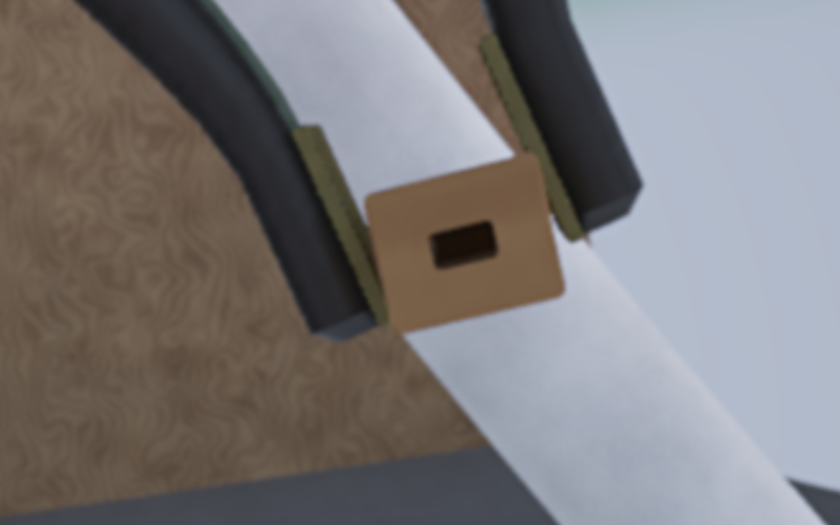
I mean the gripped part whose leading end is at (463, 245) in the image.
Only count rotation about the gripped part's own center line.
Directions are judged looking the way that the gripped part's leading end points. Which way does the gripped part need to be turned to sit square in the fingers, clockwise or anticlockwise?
Clockwise
